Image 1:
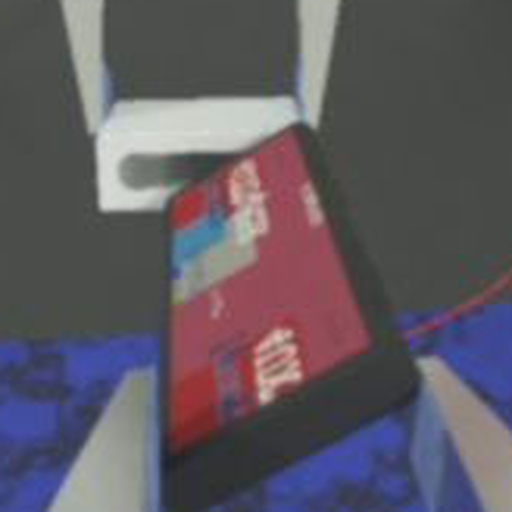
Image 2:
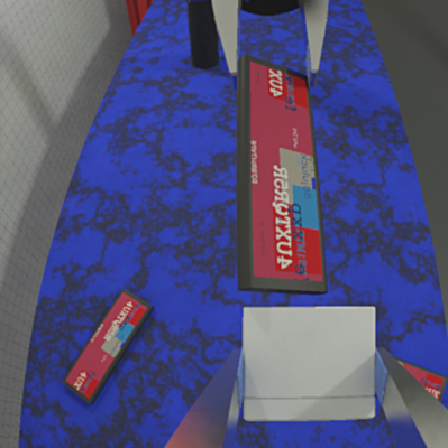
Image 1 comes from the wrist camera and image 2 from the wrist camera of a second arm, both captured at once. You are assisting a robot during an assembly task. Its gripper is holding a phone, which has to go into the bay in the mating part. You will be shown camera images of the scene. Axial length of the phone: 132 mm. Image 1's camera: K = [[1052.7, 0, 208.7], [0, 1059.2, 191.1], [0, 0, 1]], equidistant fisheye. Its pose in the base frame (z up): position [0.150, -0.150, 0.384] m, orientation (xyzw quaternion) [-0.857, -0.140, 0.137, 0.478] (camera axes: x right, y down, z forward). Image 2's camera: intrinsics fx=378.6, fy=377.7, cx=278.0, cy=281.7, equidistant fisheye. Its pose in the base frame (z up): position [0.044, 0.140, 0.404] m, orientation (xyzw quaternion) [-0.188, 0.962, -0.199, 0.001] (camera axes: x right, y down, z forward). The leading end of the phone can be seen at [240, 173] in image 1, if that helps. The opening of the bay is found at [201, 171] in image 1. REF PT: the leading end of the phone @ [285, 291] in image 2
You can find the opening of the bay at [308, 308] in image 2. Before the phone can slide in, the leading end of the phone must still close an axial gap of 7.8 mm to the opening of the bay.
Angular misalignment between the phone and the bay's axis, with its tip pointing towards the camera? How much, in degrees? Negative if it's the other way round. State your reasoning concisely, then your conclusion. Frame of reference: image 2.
Tip at [285, 291]
50 mm back along its center line: [280, 191]
If it were straight, that would be at [284, 188]
The difference has a component of 2.1 px away from the camera
At about 0.75 px/mm, that's 2.1 / 0.75 = 2.8 mm
Its rear end leans asin(2.8 / 50) = 3° that way, so its tip points towards the camera
Answer: 3

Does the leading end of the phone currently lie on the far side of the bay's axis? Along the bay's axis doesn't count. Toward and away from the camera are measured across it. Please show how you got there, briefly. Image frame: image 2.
Image 2: tip at [285, 291], bay at [308, 308]
Image 1: tip at [240, 173], bay at [201, 171]
Let g be the gap along the axis, d the offset away from image 2's camera, and s the offset to the right in image 2
s ≈ -10.6 mm
In image 2 it looks 7.9 mm out along the axis: 1.0 g - 0.06 d = 7.9
In image 1 it looks -0.5 mm out along the axis: 0.25 g + 0.96 d + 0.07 s = -0.5
Solving: g = 7.8 mm, d = -1.8 mm
Answer: no

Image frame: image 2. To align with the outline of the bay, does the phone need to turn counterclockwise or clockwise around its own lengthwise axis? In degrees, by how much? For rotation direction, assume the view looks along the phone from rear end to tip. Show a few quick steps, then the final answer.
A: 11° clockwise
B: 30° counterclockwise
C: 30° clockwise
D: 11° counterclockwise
Across its tip, its midline runs from [239, 288] to [325, 293]
Matched to the bay, that would run from [235, 293] to [334, 289]
So it's rolled about 30° counterclockwise
Answer: C

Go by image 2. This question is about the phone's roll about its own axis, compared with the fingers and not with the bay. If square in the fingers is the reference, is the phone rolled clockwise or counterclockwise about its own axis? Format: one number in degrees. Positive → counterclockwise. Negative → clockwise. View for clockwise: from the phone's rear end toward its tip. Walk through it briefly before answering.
Across its tip, its midline runs from [239, 288] to [325, 293]
Square in the fingers, that would run from [235, 293] to [334, 289]
So it's rolled about 30° counterclockwise
Answer: 30
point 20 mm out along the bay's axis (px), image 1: [200, 191]
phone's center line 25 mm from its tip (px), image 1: [246, 204]
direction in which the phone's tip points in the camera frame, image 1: [-0.03, -0.33, 0.95]
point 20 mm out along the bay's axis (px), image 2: [307, 265]
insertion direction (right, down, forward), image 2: [0.00, 0.99, -0.13]
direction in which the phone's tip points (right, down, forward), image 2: [0.04, 0.98, -0.19]
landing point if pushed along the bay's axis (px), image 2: [285, 308]
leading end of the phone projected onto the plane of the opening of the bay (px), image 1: [240, 166]
